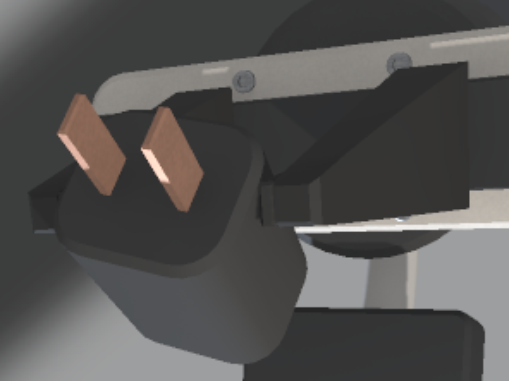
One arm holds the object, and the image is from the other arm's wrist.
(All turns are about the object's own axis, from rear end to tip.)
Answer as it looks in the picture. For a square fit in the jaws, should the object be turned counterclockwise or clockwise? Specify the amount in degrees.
10.9° counterclockwise

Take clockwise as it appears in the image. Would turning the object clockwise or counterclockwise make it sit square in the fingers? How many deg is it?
10.9° counterclockwise

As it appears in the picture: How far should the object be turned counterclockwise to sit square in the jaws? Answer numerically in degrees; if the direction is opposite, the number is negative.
10.9
